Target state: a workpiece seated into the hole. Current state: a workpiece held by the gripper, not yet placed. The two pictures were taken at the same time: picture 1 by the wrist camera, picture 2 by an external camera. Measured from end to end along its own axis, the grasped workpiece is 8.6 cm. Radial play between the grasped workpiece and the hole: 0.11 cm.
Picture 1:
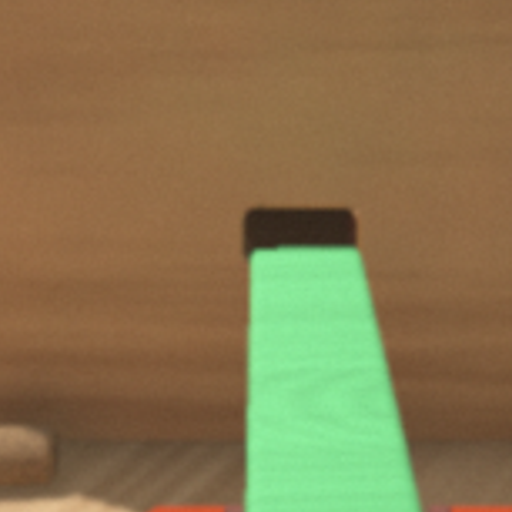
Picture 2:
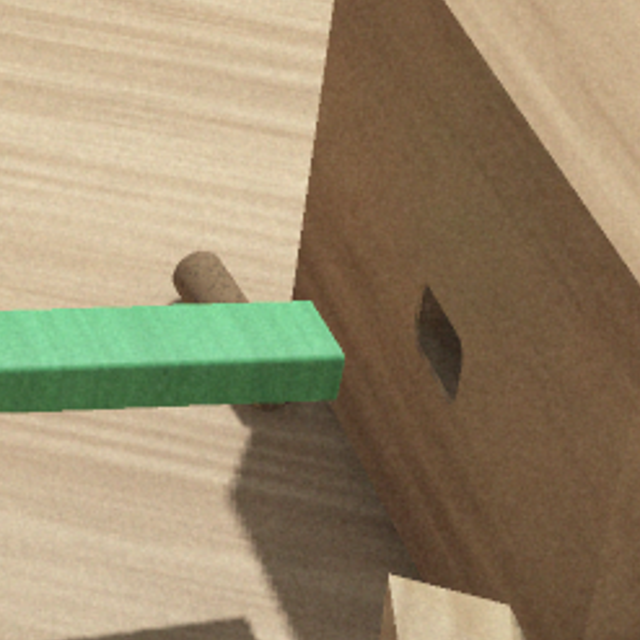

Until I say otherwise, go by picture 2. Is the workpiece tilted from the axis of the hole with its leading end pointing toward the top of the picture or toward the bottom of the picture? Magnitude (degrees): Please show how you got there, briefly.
Leading end at [321, 350]
30 mm back along its center line: [114, 357]
If it were straight, that would be at [110, 364]
The difference has a component of 6.8 px toward the top of the picture
At about 7.42 px/mm, that's 6.8 / 7.42 = 0.9 mm
Its tail end leans asin(0.9 / 30) = 2° that way, so its leading end points toward the bottom of the picture
=> Down, 2 degrees

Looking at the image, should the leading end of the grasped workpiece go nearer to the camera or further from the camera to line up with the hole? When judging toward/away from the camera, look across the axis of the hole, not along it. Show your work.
Picture 2: leading end at [321, 350], hole at [437, 343]
Picture 1: leading end at [306, 275], hole at [300, 237]
Let g be the gap along the axis, d the offset away from picture 2's camera, and s the offset downward in picture 2
s ≈ -0.2 mm
In picture 2 it looks 15.7 mm out along the axis: 0.94 g + 0.34 d = 15.7
In picture 1 it looks 1.0 mm across the axis (right is positive): -0.82 d + 0.58 s = 1.0
Solving: g = 17.2 mm, d = -1.4 mm
=> Further

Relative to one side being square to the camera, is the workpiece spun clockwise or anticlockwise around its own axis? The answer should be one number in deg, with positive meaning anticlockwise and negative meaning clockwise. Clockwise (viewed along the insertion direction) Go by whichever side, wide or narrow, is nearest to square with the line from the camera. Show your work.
Across its leading end, its midline runs from [316, 373] to [326, 326]
Square to the camera, that would run from [322, 377] to [321, 322]
So it's rolled about 33° clockwise
=> -33
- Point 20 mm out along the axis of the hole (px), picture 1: [298, 289]
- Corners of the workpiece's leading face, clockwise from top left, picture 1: [251, 250], [361, 248], [361, 299], [251, 302]
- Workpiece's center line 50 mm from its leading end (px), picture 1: [322, 430]
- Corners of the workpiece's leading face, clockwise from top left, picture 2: [308, 296], [345, 356], [335, 404], [298, 343]
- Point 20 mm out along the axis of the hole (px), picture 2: [299, 352]
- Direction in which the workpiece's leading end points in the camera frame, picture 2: [0.96, -0.06, 0.26]
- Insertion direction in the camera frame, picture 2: [0.98, -0.08, 0.19]
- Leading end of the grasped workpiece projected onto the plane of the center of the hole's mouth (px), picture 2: [440, 341]
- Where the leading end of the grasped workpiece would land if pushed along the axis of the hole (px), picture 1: [307, 232]
